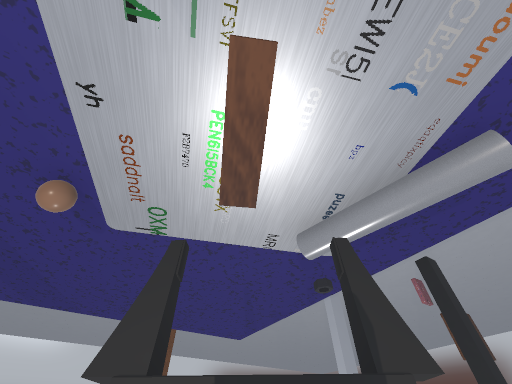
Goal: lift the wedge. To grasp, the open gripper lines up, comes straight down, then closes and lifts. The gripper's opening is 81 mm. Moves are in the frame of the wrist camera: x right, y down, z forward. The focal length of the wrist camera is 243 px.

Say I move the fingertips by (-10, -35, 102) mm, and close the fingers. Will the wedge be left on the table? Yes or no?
Yes
